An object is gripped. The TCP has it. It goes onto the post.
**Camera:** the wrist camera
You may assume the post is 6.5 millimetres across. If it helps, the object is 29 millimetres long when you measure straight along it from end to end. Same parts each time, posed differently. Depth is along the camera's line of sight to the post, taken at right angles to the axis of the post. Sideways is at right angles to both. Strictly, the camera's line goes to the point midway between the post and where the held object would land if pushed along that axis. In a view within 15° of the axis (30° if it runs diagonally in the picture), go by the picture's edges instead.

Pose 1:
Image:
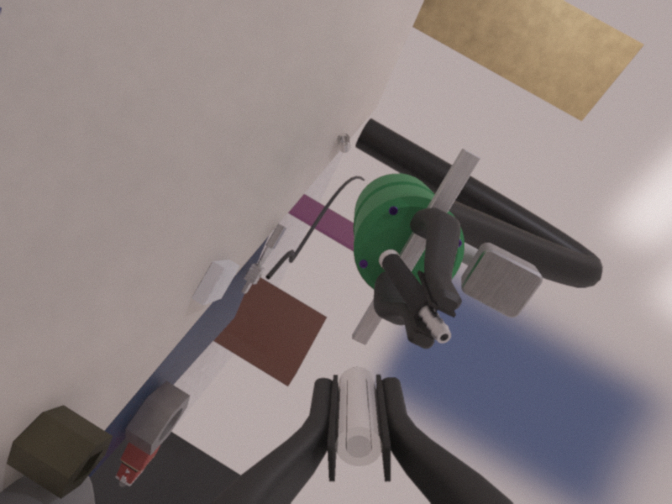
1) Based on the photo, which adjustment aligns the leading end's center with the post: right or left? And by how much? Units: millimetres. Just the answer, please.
Right, 33 mm
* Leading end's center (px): [357, 382]
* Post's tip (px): [444, 337]
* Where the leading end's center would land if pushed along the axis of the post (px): [355, 377]

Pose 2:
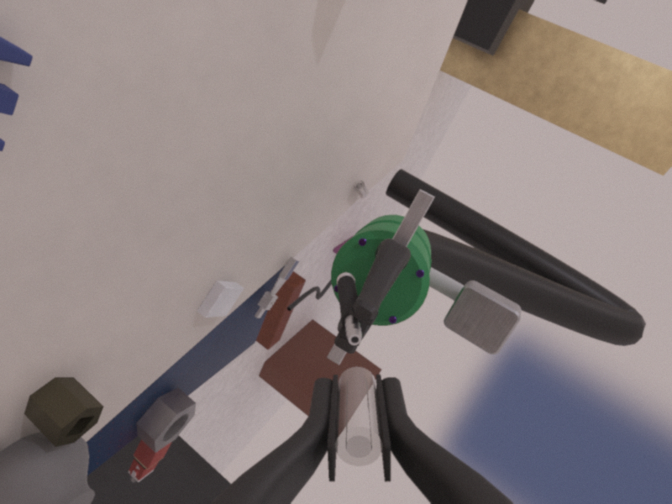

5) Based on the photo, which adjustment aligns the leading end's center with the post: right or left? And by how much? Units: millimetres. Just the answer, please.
Right, 1 mm
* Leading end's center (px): [357, 382]
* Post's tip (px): [354, 339]
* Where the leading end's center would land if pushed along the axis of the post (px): [351, 339]

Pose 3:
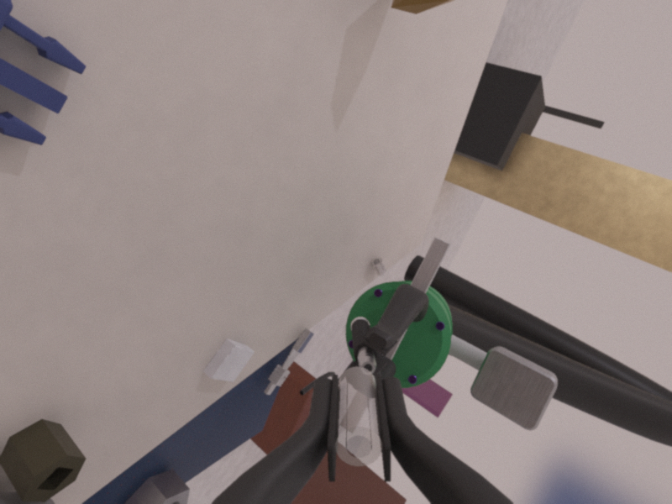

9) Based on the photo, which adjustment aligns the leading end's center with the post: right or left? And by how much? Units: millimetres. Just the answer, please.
Right, 5 mm
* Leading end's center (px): [357, 382]
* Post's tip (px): [368, 368]
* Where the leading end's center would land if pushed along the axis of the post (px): [356, 371]

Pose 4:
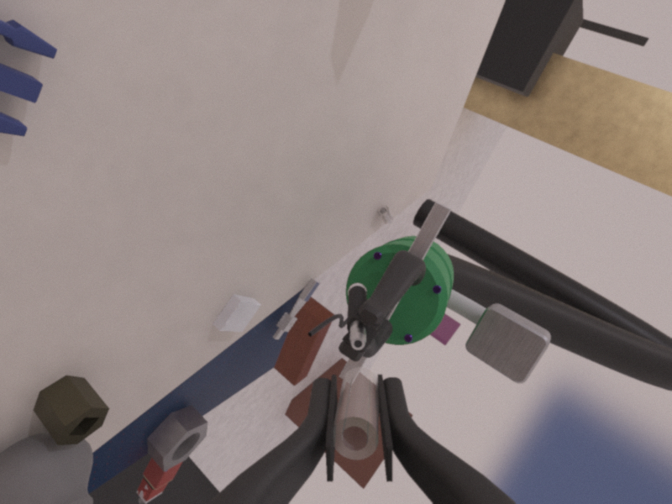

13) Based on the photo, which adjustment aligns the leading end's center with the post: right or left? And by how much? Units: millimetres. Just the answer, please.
Left, 1 mm
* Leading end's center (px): [360, 383]
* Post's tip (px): [358, 343]
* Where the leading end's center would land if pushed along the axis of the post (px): [360, 354]

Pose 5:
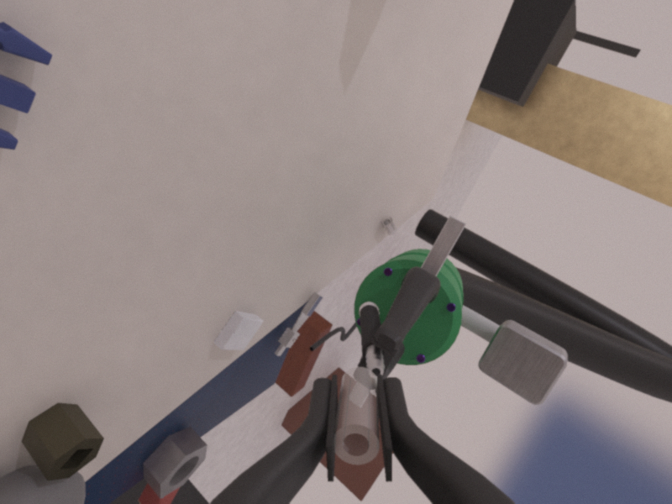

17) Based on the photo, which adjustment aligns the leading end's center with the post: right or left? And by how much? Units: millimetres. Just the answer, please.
Right, 6 mm
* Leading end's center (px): [359, 382]
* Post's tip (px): [376, 372]
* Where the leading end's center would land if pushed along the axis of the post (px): [359, 371]

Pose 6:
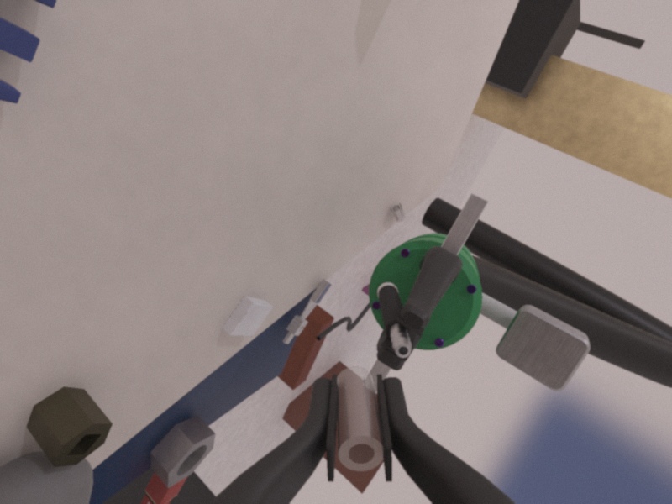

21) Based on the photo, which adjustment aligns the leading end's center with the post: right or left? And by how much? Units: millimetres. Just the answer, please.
Right, 17 mm
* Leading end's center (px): [354, 381]
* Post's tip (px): [403, 350]
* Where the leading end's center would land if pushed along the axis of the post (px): [354, 378]

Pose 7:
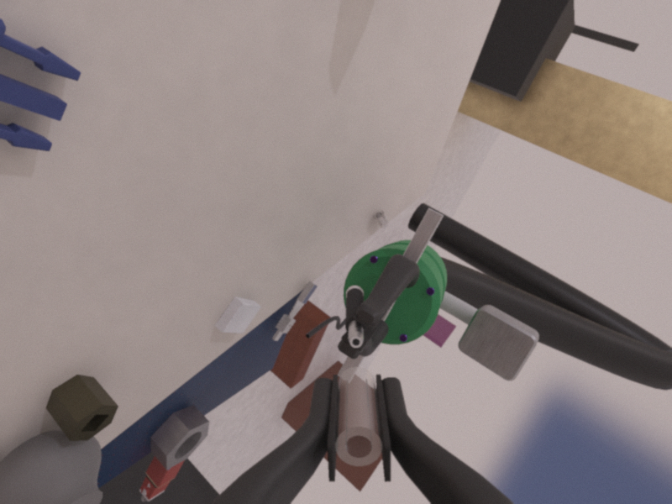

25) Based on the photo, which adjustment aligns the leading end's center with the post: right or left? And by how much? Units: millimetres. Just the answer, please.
0 mm
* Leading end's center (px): [357, 382]
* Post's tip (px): [356, 342]
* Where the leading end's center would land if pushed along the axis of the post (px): [356, 342]

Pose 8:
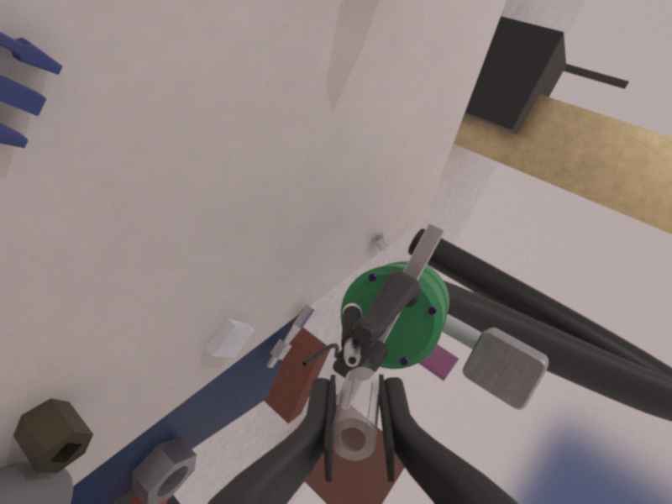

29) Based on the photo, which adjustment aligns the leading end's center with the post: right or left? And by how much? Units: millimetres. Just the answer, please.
Left, 3 mm
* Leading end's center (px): [362, 383]
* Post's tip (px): [352, 360]
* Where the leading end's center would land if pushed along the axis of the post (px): [361, 363]
